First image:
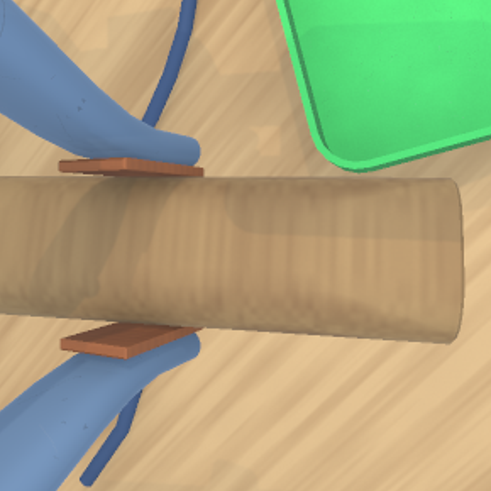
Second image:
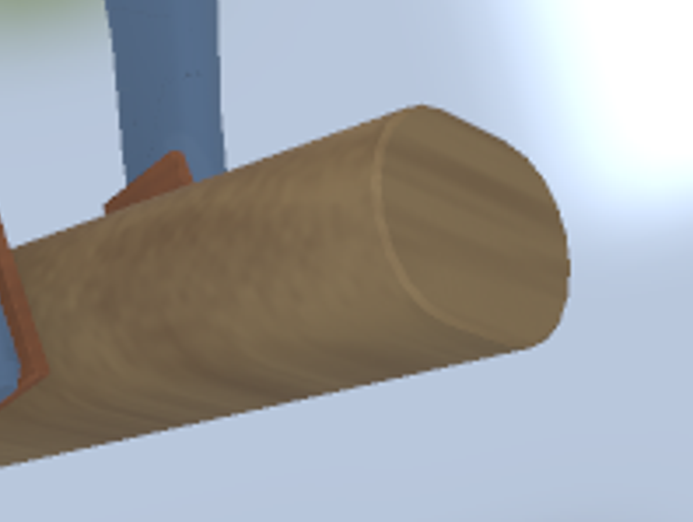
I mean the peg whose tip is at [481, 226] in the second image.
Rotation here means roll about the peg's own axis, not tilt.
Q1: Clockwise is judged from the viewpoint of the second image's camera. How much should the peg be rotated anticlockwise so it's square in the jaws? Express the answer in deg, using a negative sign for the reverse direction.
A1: 15
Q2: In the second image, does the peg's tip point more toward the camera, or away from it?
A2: toward
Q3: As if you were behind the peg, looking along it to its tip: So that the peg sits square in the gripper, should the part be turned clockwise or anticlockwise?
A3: clockwise
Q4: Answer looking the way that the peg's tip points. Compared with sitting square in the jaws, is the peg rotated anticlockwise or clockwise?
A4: anticlockwise
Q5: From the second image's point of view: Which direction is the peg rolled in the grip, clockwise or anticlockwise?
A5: clockwise
